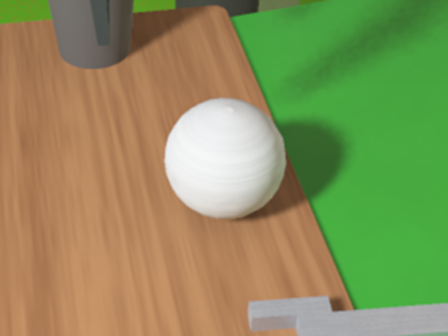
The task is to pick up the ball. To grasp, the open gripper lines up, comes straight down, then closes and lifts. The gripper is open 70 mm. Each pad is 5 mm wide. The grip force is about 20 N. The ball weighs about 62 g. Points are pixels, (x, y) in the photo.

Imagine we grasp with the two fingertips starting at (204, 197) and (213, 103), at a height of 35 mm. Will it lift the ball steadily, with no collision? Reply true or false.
true
